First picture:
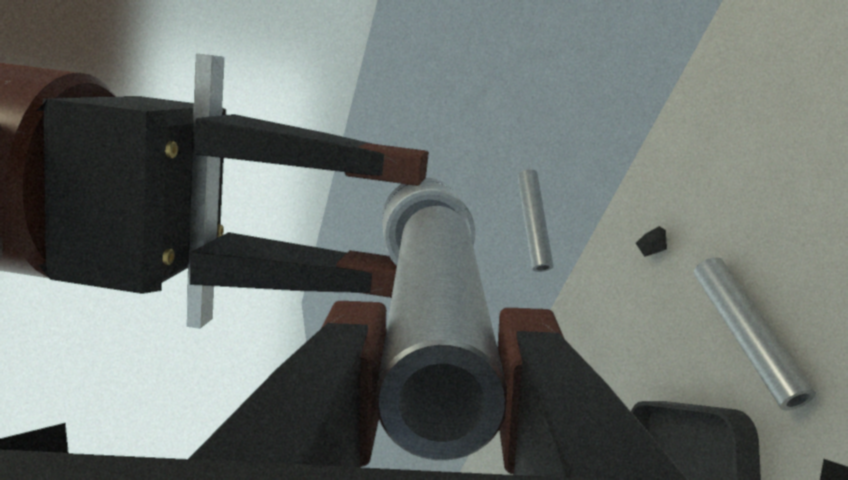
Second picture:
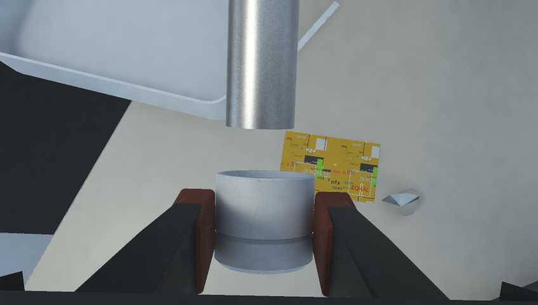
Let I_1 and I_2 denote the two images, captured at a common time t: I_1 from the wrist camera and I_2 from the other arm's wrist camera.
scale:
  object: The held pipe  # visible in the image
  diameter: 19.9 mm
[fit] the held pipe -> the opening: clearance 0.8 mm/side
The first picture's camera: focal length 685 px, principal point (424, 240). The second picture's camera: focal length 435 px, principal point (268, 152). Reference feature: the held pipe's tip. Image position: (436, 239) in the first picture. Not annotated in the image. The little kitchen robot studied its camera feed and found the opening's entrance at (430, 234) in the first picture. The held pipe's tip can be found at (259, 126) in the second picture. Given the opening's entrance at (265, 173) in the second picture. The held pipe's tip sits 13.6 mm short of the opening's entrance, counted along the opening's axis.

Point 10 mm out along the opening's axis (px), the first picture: (433, 242)
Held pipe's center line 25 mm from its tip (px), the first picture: (437, 263)
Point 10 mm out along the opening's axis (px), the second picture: (266, 139)
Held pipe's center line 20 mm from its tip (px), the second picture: (262, 56)
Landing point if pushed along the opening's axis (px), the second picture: (258, 173)
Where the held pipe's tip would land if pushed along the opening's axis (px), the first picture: (431, 228)
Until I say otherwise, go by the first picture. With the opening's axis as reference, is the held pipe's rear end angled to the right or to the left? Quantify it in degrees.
5.5° left
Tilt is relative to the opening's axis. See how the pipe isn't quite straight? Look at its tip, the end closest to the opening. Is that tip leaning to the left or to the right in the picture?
Right
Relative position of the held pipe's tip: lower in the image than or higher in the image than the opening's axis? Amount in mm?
2 mm higher
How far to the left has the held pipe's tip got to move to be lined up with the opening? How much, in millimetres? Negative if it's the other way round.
1
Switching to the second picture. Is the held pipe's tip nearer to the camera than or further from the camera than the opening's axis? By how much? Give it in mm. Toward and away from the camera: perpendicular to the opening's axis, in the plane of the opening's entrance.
0 mm
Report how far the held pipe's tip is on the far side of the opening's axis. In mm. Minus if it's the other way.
0
